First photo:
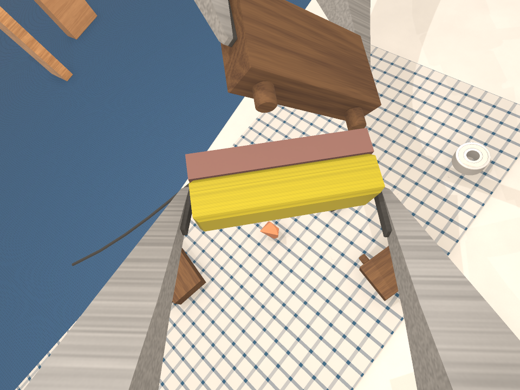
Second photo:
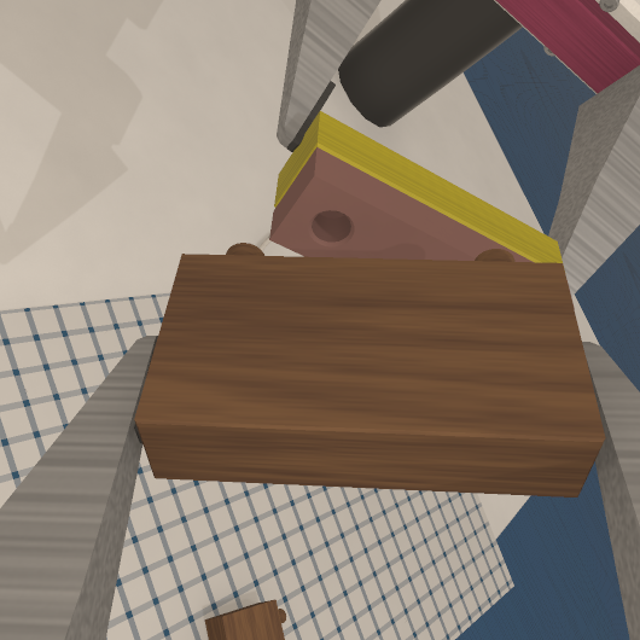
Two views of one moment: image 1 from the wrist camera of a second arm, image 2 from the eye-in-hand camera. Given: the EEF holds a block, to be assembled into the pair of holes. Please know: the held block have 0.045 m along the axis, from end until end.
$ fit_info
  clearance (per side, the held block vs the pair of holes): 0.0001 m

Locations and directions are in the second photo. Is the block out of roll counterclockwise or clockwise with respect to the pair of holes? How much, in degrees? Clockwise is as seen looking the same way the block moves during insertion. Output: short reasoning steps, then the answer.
Across its leading end, its midline runs from x=227, y=255 to x=513, y=262
Matched to the pair of holes, that would run from x=240, y=195 to x=481, y=315
So it's rolled about 31° counterclockwise
Final answer: counterclockwise, 31°
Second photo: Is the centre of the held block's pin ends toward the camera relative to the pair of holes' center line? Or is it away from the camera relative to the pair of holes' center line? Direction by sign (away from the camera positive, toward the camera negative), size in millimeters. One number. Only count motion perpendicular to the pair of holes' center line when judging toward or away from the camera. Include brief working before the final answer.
The second photo: leading end at x=368, y=259, pair of holes at x=426, y=276
The first photo: leading end at x=316, y=119, pair of holes at x=276, y=151
Let g be the gap along the axis, d the offset away from the second photo's camera, and s the offset to the right in the second photo
s ≈ -11.4 mm
In the second photo it looks -4.1 mm out along the axis: 0.68 g + 0.73 d + 0.04 s = -4.1
In the first photo it looks 8.7 mm out along the axis: 0.92 g - 0.28 d + 0.29 s = 8.7
Solving: g = 9.0 mm, d = -13.4 mm
Final answer: -13.4
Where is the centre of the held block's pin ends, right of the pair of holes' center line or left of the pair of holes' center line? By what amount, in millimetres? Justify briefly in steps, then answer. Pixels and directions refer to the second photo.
Leading end at x=368, y=259, pair of holes at x=426, y=276
Gap along the axis ≈ 9.0 mm
Pushed straight in, it lands at x=368, y=228
Its miss has a component of 56.6 px left
Scale that way ≈ 4.97 px/mm
Offset = 56.6 / 4.97 = 11.4 mm
Final answer: left, 11.4 mm
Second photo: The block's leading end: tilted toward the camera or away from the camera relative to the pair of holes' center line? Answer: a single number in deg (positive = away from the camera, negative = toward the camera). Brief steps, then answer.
Leading end at x=368, y=259
30 mm back along its center line: x=365, y=381
If it were straight, that would be at x=367, y=383
The difference has a component of 2.3 px toward the camera
At about 3.89 px/mm, that's 2.3 / 3.89 = 0.6 mm
Its rear end leans asin(0.6 / 30) = 1° that way, so its leading end points away from the camera
Final answer: 1
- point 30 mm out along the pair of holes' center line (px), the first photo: x=261, y=84
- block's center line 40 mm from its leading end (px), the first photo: x=297, y=34
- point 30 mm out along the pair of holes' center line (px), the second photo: x=435, y=388
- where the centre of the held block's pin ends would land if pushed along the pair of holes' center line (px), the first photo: x=322, y=140
